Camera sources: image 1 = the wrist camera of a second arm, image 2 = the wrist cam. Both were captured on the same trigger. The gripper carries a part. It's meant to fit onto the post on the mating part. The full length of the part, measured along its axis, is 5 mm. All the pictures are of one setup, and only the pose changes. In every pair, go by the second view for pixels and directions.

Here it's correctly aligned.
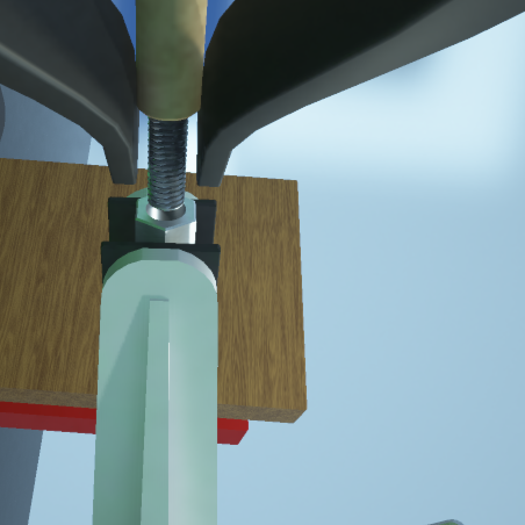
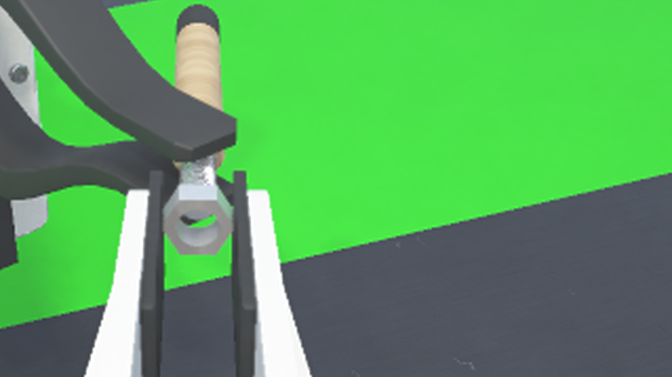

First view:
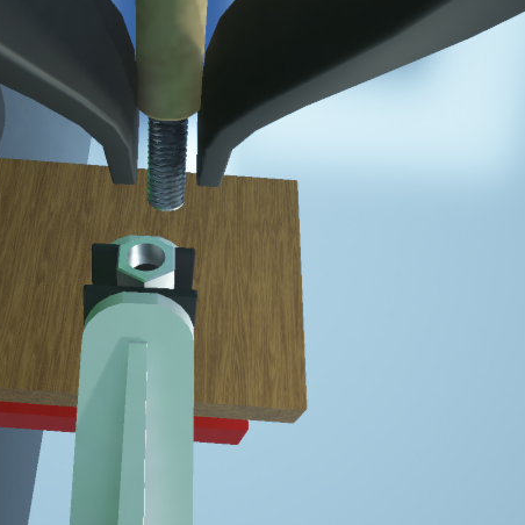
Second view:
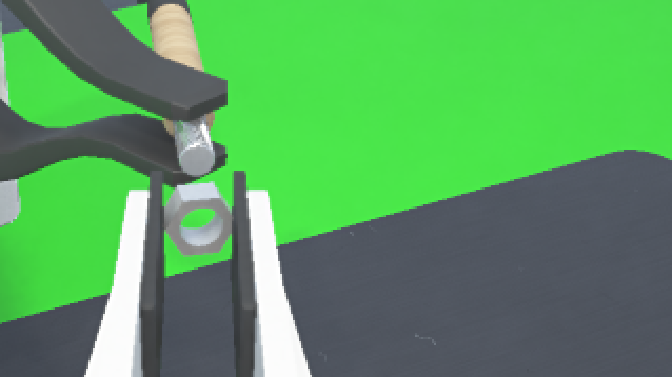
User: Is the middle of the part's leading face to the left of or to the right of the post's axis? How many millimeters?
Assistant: left, 2 mm
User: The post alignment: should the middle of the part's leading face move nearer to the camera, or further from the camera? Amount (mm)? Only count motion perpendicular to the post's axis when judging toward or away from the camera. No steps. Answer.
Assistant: nearer, 3 mm
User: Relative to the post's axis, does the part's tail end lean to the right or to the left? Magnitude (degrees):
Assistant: right, 6°
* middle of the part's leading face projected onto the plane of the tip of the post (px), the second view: [189, 178]

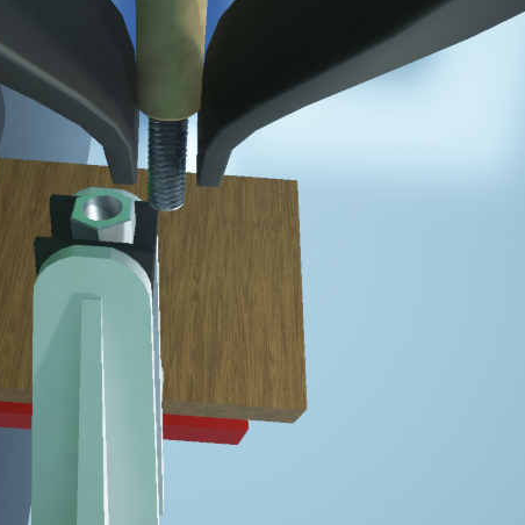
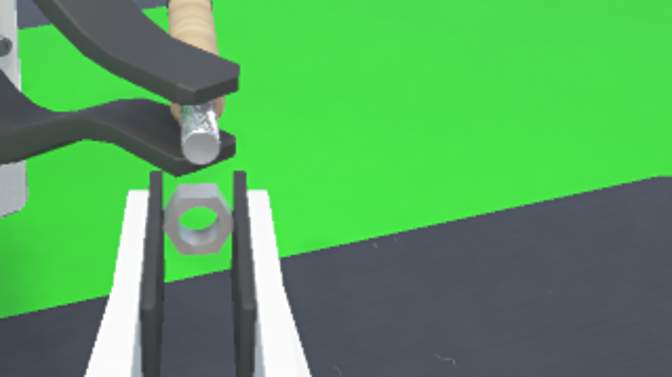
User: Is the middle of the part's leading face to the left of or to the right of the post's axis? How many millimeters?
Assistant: left, 1 mm
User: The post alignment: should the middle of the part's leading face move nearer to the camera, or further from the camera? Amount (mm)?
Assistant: nearer, 10 mm
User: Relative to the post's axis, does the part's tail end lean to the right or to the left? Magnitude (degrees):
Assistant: right, 2°
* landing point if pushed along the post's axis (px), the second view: [196, 206]
